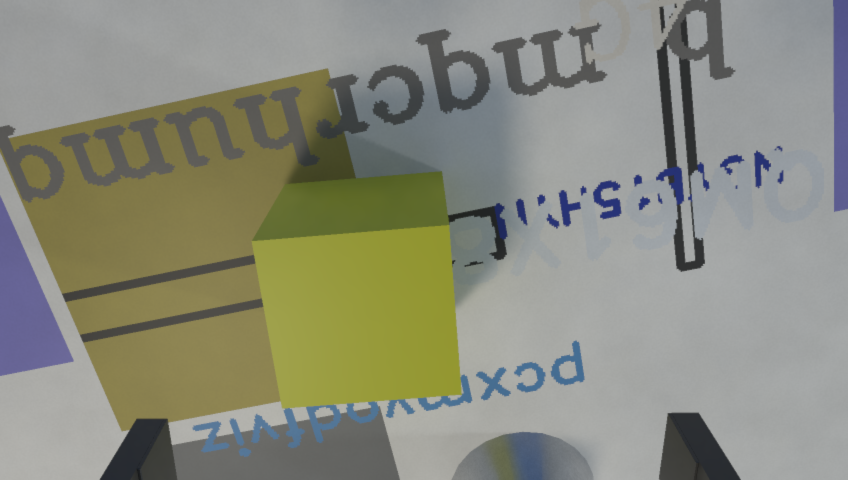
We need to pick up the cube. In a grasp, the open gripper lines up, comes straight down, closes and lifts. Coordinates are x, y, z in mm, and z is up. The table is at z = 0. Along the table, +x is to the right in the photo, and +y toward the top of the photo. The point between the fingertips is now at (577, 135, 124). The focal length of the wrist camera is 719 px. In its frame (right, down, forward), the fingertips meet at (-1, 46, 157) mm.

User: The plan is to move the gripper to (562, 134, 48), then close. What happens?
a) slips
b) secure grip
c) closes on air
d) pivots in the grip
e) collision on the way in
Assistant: b

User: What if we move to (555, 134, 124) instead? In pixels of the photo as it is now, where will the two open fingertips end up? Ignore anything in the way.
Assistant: (74, 454) and (565, 448)

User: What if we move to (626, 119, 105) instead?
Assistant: (401, 454) and (825, 449)
